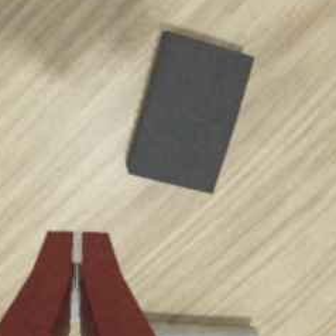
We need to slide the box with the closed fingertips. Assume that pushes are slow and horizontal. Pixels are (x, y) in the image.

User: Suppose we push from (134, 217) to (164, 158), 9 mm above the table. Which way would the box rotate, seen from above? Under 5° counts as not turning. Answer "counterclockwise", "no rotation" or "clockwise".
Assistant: no rotation
